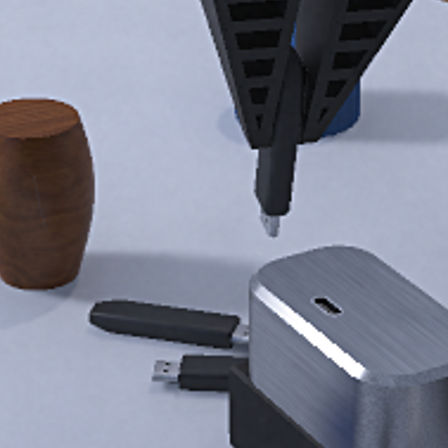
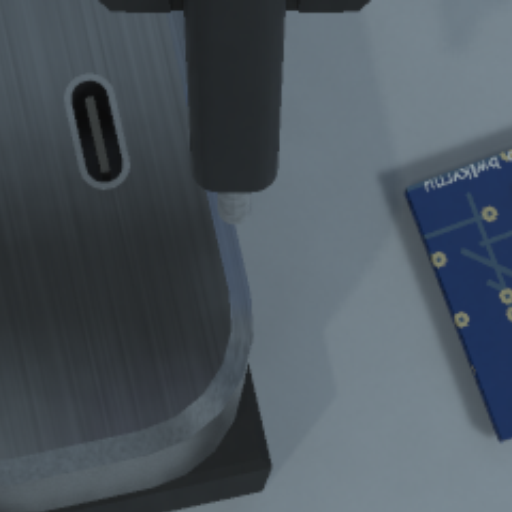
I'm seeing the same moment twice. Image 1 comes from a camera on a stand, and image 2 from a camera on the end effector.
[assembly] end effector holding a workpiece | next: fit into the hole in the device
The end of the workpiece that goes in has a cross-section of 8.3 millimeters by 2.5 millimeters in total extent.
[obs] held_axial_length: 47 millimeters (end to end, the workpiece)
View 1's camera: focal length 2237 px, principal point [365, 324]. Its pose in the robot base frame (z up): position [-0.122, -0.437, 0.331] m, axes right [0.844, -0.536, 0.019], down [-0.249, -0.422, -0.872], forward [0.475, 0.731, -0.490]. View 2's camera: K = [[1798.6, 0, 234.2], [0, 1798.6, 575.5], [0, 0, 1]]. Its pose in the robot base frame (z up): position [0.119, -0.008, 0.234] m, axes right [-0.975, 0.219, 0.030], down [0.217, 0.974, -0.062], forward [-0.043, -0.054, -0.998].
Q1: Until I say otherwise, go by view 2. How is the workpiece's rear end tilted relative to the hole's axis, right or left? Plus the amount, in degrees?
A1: 1 degree left
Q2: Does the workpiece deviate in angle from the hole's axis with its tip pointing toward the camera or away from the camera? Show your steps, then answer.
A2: If it were straight, the workpiece would be seen about 16° from end-on
It's seen about 28° from end-on
Its rear end leans 28 - 16 = 12° away from the camera, so its tip points toward the camera
Answer: Toward
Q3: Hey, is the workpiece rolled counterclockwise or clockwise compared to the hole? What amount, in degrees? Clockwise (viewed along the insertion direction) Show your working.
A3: Across its tip, its midline runs from [218, 175] to [251, 175]
Matched to the hole, that would run from [218, 179] to [250, 172]
So it's rolled about 13° clockwise
Answer: 13 degrees clockwise
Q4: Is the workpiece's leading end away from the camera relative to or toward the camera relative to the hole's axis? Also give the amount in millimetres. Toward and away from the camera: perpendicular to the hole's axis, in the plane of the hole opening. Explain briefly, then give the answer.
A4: View 2: tip at [234, 175], hole at [97, 131]
View 1: tip at [268, 227], hole at [327, 306]
Let g be the gap along the axis, d the offset away from view 2's camera, and s the offset to the right in view 2
s ≈ 10.8 mm
In view 2 it looks -4.6 mm out along the axis: 0.3 g + 0.95 d - 0.11 s = -4.6
In view 1 it looks 17.8 mm out along the axis: 0.88 g - 0.45 d - 0.18 s = 17.8
Solving: g = 17.7 mm, d = -9.2 mm
Answer: 9.2 mm toward
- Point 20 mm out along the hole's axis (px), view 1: [328, 228]
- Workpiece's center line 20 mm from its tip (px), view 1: [277, 156]
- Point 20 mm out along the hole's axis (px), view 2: [84, 48]
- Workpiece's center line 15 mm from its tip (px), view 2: [234, 67]
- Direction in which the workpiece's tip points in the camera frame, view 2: [0.00, 0.27, 0.96]
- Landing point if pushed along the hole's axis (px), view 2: [228, 235]
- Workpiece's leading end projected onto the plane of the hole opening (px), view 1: [269, 295]
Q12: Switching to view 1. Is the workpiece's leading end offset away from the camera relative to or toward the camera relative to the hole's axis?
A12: Away
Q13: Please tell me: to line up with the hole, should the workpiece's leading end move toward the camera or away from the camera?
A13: Toward
